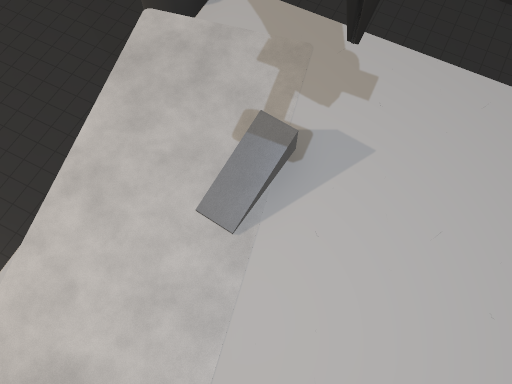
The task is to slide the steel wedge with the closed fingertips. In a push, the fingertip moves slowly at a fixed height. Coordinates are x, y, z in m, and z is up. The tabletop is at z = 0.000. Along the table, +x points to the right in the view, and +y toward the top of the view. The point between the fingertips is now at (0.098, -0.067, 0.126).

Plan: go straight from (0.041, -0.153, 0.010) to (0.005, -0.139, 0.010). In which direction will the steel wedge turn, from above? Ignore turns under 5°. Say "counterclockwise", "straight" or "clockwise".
clockwise
